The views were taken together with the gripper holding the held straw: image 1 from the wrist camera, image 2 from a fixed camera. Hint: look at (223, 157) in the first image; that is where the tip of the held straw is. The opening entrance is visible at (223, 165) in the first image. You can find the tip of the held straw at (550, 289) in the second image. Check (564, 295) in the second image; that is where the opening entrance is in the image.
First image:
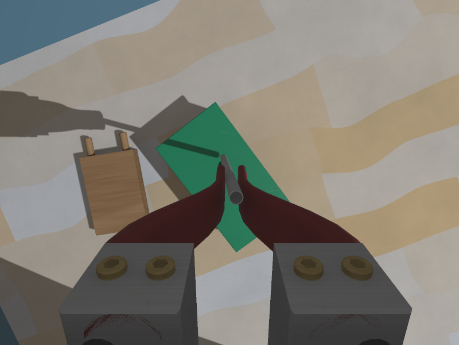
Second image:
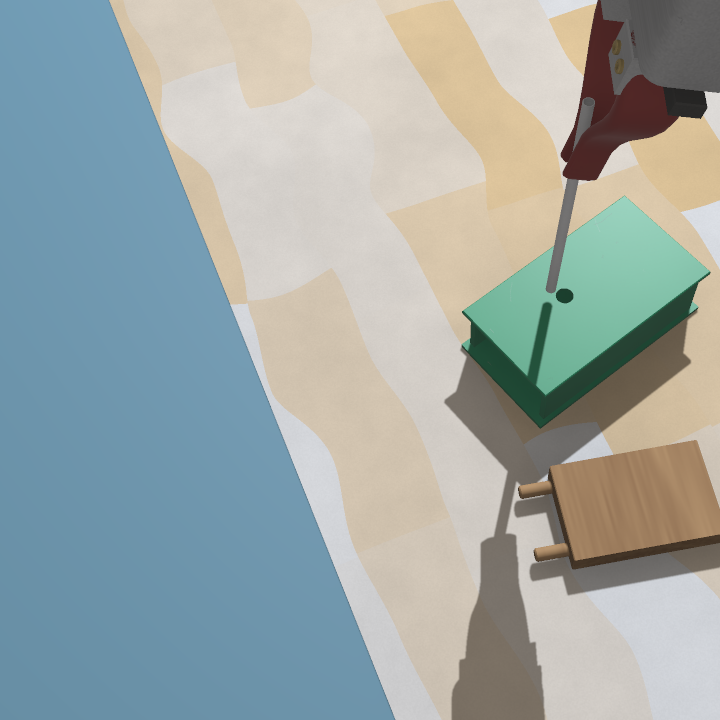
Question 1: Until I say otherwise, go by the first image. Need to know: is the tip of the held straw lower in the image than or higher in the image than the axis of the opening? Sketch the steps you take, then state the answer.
Tip at (223, 157), opening at (223, 165)
Gap along the axis ≈ 5.8 mm
Pushed straight in, it lands at (223, 156)
Its miss has a component of 9.0 px toward the top of the picture
Scale that way ≈ 1.39 px/mm
Offset = 9.0 / 1.39 = 6.5 mm
Final answer: Higher

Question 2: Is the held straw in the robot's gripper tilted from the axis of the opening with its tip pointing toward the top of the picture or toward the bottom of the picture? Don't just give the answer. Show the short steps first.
Tip at (223, 157)
50 mm back along its center line: (226, 167)
If it were straight, that would be at (221, 163)
The difference has a component of 4.4 px toward the bottom of the picture
At about 1.9 px/mm, that's 4.4 / 1.9 = 2.3 mm
Its tail end leans asin(2.3 / 50) = 3° that way, so its tip points toward the top of the picture
Final answer: Up

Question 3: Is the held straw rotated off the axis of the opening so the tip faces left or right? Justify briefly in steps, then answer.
Tip at (223, 157)
50 mm back along its center line: (226, 167)
If it were straight, that would be at (221, 163)
The difference has a component of 5.2 px right
At about 1.9 px/mm, that's 5.2 / 1.9 = 2.7 mm
Its tail end leans asin(2.7 / 50) = 3° that way, so its tip points left
Final answer: Left
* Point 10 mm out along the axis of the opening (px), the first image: (223, 167)
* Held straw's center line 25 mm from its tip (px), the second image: (557, 254)
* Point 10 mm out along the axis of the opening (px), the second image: (566, 283)
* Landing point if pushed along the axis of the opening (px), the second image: (549, 296)

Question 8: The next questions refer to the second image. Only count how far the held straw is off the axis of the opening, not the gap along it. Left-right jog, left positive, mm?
-6.4 mm
